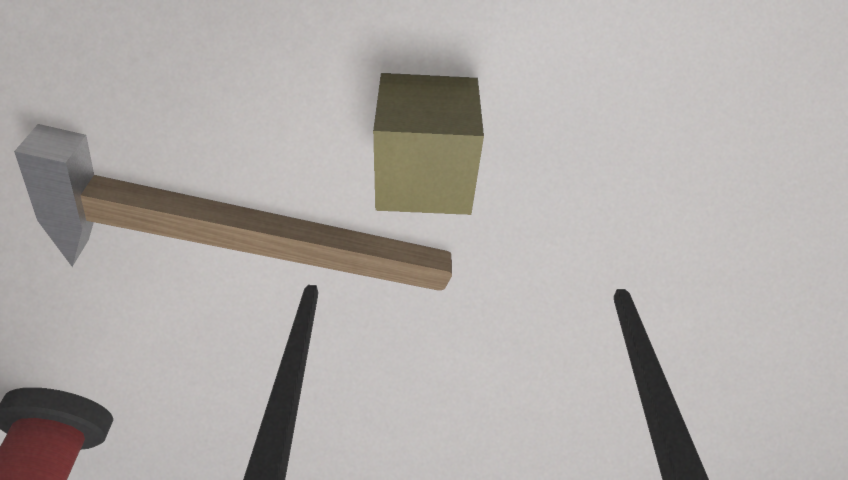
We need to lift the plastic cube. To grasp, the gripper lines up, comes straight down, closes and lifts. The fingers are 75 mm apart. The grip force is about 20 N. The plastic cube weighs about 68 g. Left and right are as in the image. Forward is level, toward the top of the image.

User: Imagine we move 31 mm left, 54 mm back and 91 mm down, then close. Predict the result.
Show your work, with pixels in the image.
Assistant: Open fingertips: (296, 198) and (465, 201)
Their height above the table: 36 mm
Way in: a finger hits the plastic cube at (465, 213).
Answer: A finger hits the plastic cube on the way in.

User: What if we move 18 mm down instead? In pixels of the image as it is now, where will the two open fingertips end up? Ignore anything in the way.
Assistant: (327, 237) and (599, 241)

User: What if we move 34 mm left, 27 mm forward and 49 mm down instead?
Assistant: (209, 86) and (478, 89)

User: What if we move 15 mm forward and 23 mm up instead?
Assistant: (289, 334) and (660, 339)

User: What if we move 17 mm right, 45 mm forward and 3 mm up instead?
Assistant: (371, 156) and (778, 161)

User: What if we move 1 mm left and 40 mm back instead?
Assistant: (334, 367) and (578, 370)

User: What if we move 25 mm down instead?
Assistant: (330, 219) and (594, 222)

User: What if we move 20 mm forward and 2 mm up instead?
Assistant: (302, 242) and (641, 247)
